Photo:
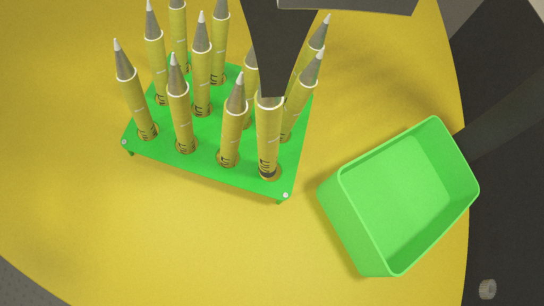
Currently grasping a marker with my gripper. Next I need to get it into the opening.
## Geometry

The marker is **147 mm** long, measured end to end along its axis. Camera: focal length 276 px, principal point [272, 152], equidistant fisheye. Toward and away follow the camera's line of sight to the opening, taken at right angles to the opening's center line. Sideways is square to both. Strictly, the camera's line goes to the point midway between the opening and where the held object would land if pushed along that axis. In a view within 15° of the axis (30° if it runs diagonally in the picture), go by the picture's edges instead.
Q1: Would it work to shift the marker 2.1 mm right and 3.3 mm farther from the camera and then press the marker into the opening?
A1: Not yet. Tilt the marker's rear end 9° right and 6° farther from the camera, pivoting on its lower end. Then make that move, and guide it straight in.
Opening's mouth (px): [270, 170]
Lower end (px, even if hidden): [267, 170]
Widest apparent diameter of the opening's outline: 23 px
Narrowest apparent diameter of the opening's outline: 21 px
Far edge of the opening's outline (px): [275, 161]
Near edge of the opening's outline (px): [264, 179]
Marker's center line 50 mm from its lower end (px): [268, 147]
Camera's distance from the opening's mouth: 25.2 cm
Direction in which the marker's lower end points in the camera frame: [-0.02, 0.38, 0.92]
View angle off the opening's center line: 23°
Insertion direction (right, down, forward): [-0.20, 0.39, 0.90]
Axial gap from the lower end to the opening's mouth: 5.3 mm
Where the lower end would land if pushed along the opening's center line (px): [266, 171]
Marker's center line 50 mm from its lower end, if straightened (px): [280, 147]
